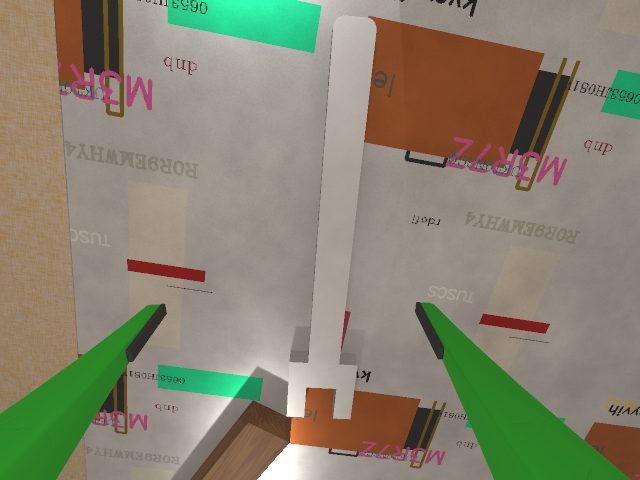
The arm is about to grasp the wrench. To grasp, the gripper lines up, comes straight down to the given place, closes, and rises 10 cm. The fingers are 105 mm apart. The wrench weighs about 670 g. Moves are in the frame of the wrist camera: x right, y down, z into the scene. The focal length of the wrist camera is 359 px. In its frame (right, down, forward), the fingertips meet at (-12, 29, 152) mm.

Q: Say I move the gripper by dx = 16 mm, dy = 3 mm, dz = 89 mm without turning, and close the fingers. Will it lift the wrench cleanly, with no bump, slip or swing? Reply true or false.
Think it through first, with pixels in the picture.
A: Open fingertips: (248, 287) and (404, 286)
Their height above the table: 5 mm
Way in: clear.
The fingers overlap it by 8 mm from their tips.
Width at the pads: 21 mm
Once gripped, the pads press on it about 5° from head-on.
Weight: about 670 g
Center of mass: (331, 271), 12 mm horizontally from the middle of where it's gripped
The pads can hold that.
Answer: true

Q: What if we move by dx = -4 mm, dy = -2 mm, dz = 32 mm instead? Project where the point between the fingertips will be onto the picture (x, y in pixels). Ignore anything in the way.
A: (288, 292)

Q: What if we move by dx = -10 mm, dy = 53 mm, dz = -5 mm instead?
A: (264, 438)

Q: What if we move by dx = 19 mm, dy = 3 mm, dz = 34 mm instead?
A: (334, 300)

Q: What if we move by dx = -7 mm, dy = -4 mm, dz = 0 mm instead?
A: (275, 299)
